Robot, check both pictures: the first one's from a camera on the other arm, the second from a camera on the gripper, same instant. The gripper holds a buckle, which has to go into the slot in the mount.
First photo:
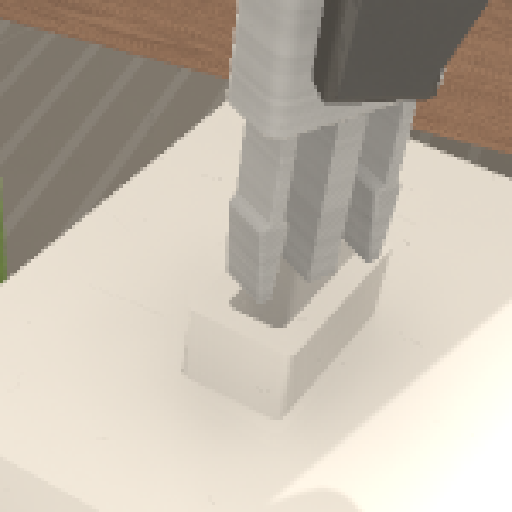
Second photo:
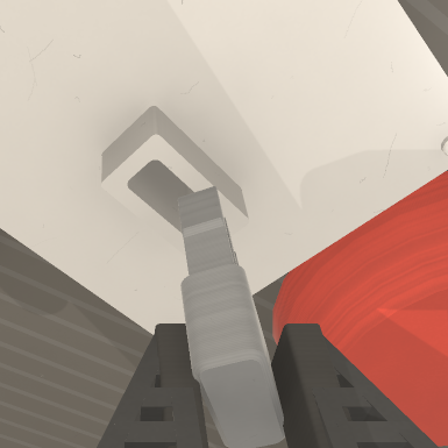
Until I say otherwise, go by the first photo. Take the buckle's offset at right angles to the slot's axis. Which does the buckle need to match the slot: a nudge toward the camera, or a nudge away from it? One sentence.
It needs a nudge away from the camera.
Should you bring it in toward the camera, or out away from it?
Out away from it
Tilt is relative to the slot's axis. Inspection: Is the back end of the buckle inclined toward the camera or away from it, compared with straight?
The back end is inclined 1.7° toward the camera.
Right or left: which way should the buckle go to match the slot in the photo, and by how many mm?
Left, 1 mm
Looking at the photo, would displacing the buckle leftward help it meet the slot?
Yes
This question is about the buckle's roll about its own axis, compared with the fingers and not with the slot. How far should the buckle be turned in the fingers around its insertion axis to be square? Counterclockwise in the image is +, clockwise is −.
-21.7°
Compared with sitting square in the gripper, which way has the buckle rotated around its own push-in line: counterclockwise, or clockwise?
It has rotated counterclockwise, by 21.7 degrees.
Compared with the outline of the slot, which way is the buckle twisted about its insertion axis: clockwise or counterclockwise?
It's twisted clockwise.
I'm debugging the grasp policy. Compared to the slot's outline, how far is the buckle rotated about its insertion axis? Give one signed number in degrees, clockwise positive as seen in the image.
25.4°
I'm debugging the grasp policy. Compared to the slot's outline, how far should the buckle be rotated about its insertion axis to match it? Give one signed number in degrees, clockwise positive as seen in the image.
-25.4°
